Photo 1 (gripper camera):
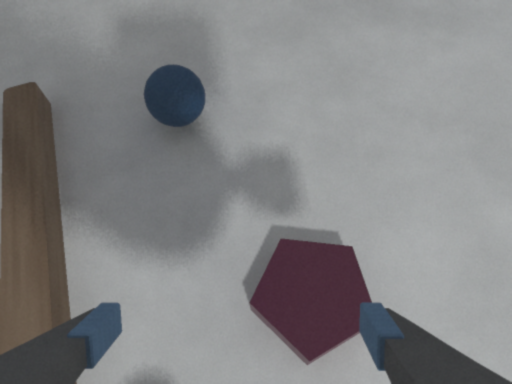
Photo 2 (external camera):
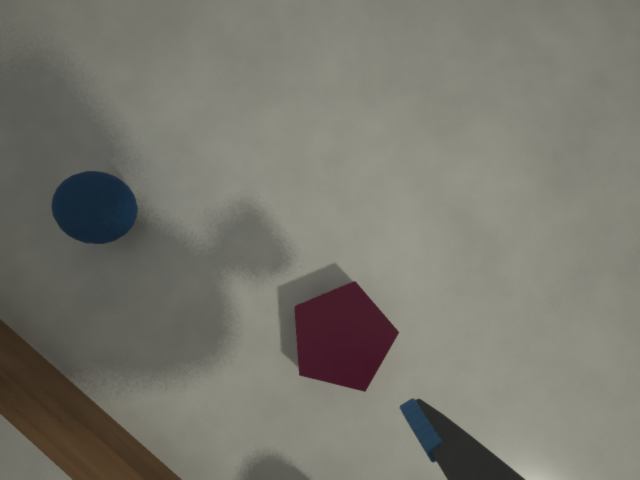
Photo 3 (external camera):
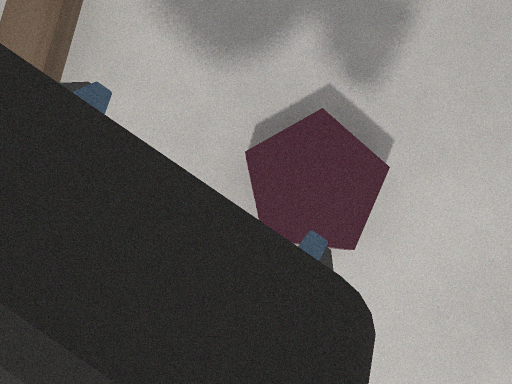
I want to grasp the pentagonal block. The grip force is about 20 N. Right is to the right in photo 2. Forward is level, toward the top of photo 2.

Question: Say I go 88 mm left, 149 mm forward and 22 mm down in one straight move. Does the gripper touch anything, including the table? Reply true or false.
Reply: false
